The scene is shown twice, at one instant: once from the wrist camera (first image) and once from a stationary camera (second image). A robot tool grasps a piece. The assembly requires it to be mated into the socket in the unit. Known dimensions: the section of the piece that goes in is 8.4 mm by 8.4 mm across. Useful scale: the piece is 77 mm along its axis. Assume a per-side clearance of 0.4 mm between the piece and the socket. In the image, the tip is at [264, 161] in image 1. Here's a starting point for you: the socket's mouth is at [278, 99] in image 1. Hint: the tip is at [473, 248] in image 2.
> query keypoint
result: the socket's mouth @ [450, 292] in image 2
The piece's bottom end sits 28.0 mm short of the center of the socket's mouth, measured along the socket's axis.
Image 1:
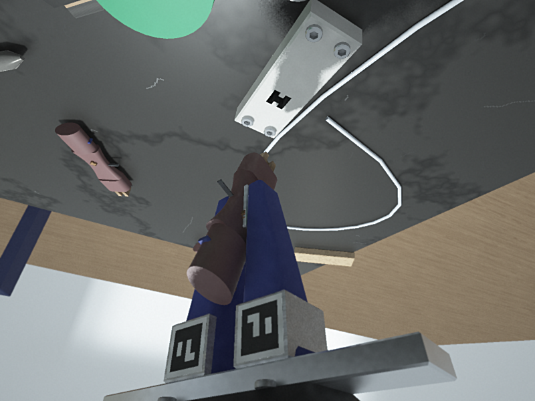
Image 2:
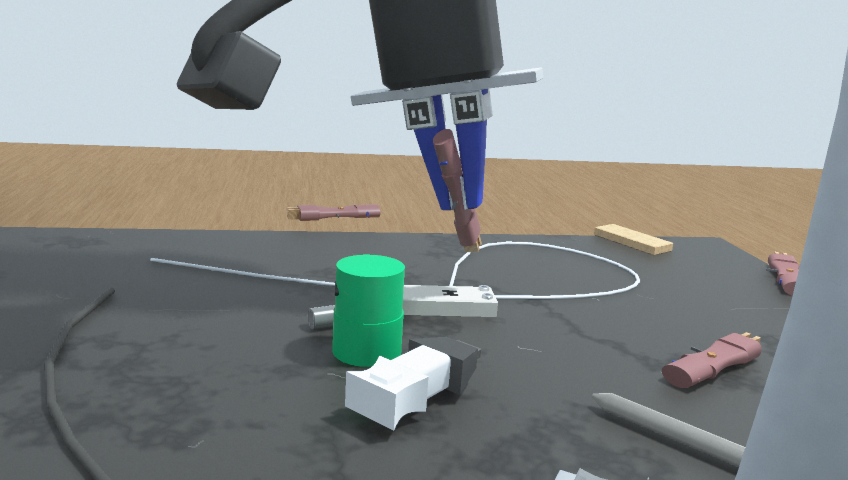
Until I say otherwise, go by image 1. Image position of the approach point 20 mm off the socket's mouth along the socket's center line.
[273, 132]

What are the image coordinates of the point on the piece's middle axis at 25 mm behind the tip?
[251, 190]

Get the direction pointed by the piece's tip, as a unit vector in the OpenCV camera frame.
[0.20, -0.57, 0.80]

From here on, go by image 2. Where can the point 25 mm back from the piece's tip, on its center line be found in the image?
[464, 214]

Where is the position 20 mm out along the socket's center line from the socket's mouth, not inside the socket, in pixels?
[452, 261]

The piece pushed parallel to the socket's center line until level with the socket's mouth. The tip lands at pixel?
[469, 291]

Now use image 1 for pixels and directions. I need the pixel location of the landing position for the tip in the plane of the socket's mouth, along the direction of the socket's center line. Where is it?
[271, 117]

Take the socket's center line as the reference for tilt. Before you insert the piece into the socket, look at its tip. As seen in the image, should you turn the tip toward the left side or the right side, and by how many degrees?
The left side, 7 degrees

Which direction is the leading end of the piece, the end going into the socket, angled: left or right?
right

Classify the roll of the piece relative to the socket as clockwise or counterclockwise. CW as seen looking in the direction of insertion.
Clockwise

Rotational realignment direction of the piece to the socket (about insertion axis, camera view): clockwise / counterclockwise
counterclockwise

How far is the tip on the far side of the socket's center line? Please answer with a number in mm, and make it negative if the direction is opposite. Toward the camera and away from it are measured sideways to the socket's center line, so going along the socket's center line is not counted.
+12.5

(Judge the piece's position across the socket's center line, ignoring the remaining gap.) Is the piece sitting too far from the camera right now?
Yes

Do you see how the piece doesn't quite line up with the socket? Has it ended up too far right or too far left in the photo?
It's ended up too far left.

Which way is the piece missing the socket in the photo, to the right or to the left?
It's missing it to the left.

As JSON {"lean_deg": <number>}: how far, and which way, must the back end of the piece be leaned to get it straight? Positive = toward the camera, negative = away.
{"lean_deg": -25}

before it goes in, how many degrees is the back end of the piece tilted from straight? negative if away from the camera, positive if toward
+25°

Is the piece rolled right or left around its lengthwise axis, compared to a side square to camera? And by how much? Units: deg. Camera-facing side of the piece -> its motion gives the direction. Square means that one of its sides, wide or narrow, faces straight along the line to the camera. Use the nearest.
35° right

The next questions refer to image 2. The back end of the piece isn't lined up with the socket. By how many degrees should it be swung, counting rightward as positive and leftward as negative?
+17°

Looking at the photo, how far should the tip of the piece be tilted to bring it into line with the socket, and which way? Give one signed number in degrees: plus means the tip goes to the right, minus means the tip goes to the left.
-17°

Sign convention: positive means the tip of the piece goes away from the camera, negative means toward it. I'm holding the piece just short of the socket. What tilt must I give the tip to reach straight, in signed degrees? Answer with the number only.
-20

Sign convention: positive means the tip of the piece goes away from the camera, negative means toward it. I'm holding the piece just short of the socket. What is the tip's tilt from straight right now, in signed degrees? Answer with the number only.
20
